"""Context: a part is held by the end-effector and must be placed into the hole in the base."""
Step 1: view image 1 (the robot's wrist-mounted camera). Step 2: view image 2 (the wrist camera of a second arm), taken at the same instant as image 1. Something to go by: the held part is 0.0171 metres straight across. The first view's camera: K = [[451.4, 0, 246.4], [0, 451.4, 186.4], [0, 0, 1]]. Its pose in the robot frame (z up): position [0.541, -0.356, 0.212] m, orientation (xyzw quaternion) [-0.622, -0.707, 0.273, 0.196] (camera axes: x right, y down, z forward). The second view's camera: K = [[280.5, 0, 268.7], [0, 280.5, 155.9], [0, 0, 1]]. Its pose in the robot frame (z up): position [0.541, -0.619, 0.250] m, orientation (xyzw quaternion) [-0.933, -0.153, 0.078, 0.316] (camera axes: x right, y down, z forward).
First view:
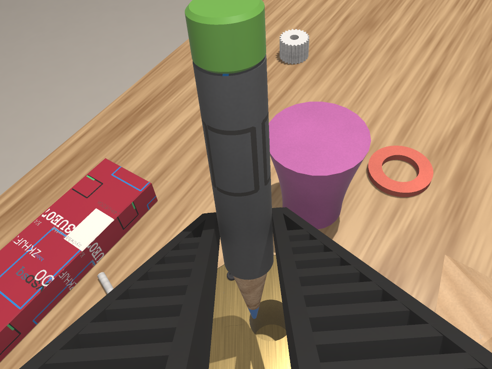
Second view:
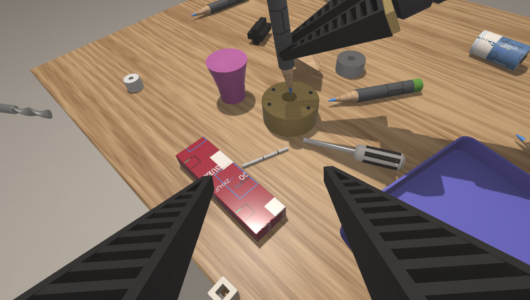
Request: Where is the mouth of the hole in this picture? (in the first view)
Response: (270, 319)
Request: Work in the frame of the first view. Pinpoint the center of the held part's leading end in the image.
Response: (254, 316)
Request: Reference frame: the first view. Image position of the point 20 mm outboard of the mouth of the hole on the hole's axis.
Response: (269, 298)
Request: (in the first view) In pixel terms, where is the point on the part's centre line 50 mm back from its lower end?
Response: (246, 234)
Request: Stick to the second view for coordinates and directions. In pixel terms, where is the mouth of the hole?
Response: (289, 96)
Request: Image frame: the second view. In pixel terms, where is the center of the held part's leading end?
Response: (291, 93)
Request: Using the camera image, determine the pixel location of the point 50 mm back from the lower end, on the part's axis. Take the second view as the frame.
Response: (285, 54)
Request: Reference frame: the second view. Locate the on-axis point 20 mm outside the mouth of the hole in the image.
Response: (289, 82)
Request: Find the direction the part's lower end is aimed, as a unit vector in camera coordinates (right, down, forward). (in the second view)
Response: [0.18, 0.62, 0.76]
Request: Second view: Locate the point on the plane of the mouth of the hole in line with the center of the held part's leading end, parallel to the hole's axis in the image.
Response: (290, 100)
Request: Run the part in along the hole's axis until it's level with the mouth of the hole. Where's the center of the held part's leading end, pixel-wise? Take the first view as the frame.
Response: (255, 327)
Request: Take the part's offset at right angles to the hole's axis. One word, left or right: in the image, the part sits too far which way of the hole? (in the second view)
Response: right
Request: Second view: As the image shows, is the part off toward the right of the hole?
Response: Yes
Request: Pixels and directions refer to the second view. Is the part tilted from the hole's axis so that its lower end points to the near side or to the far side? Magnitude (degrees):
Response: Near side, 1°
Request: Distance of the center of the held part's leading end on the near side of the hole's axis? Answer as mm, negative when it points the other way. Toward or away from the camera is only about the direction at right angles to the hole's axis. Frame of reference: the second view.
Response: 6.8
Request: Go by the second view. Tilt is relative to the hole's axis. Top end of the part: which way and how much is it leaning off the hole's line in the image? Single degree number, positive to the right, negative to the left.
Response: -8°
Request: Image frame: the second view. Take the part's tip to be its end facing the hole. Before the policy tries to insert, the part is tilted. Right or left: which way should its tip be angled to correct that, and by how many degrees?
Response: Left, 8 degrees
